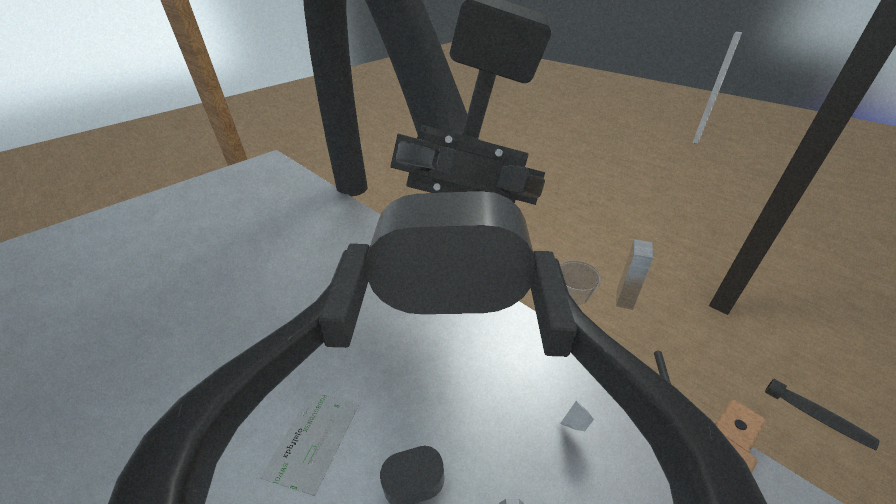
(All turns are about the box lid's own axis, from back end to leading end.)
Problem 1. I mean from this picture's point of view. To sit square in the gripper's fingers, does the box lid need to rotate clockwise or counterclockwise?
clockwise
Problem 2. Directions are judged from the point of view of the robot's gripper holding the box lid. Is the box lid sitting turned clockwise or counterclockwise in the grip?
counterclockwise
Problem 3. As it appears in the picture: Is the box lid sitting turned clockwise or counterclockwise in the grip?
counterclockwise
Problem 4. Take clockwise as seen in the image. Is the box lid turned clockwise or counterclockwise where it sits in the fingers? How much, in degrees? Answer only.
4.8 degrees counterclockwise
